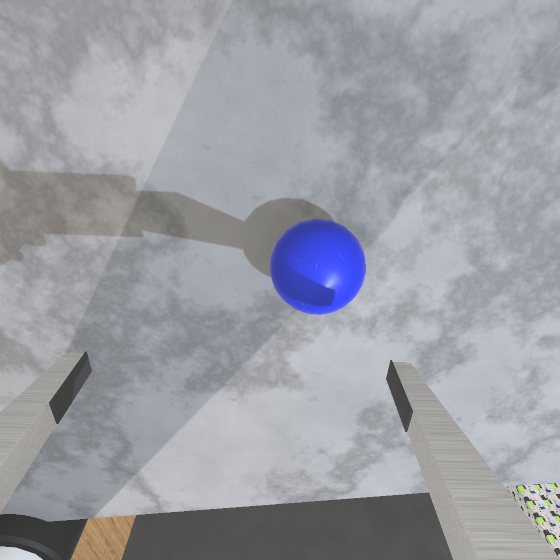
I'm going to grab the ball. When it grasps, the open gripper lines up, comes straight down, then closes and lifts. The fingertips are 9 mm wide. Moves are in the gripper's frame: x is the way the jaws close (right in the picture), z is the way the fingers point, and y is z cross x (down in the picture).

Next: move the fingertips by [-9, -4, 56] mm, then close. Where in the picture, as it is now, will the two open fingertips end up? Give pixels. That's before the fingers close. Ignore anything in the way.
[120, 275] and [340, 283]

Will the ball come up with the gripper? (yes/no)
no
